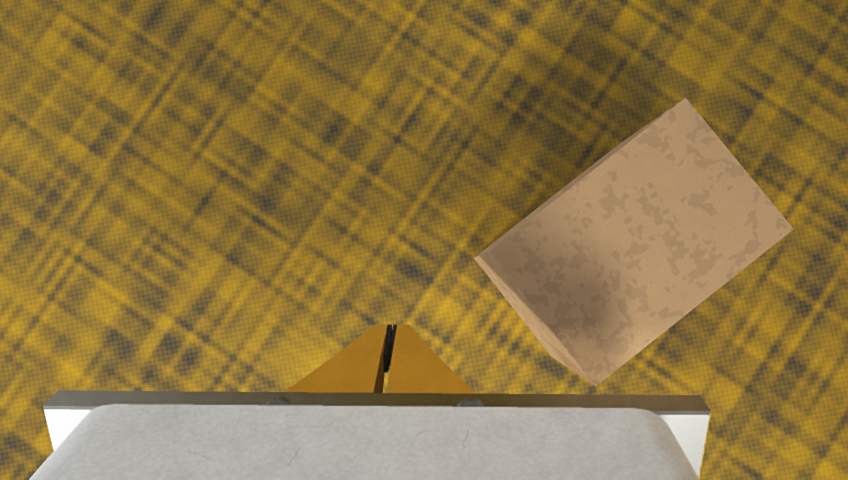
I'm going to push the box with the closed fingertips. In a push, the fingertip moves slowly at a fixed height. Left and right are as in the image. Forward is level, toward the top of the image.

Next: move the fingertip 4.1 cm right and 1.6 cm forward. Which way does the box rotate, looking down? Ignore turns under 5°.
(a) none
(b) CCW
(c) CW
a

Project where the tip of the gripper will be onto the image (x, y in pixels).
[549, 269]

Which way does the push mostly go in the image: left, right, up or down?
right

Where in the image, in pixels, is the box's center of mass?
[608, 245]

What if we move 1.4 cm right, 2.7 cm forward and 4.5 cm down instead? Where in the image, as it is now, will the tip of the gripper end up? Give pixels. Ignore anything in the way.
[444, 236]
